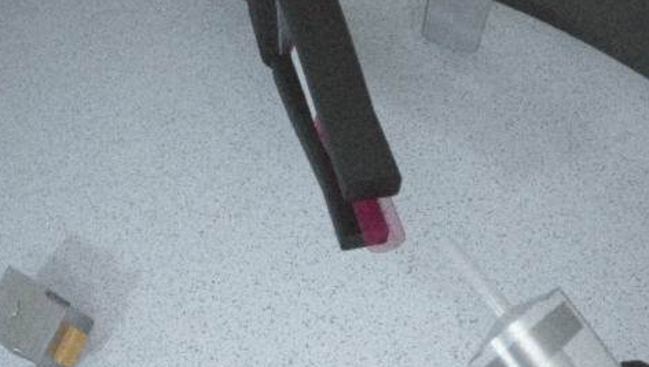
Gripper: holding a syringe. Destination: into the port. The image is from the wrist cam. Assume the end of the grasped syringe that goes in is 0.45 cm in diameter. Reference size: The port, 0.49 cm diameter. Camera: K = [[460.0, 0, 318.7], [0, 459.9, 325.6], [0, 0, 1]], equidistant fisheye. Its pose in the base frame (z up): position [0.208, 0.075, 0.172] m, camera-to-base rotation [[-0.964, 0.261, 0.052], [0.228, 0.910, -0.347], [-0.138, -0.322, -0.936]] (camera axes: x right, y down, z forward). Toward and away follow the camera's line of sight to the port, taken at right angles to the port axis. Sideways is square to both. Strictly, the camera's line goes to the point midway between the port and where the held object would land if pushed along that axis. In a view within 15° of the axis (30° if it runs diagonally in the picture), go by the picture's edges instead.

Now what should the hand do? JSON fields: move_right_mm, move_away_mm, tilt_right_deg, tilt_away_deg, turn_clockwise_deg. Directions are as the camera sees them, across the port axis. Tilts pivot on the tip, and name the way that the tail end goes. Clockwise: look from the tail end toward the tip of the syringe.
{"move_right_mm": -12.5, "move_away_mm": 31.5, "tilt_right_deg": -19, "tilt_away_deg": -9, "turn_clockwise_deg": 0}
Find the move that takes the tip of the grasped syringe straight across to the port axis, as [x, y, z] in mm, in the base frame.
[5.6, 0.8, -33.4]
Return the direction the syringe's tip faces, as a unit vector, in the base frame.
[0.35, -0.93, 0.05]
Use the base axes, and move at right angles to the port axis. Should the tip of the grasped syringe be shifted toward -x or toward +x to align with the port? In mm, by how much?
+x, 6 mm
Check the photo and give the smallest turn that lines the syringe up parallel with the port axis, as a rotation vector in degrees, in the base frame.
[4, 0, -21]
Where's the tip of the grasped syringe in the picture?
[443, 241]
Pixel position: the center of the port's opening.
[386, 242]
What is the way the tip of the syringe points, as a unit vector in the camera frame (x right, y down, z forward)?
[-0.56, -0.77, 0.30]
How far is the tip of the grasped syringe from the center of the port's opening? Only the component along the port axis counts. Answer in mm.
22 mm
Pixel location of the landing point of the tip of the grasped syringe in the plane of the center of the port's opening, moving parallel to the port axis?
[408, 161]
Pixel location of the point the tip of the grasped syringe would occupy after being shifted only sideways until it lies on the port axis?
[410, 311]
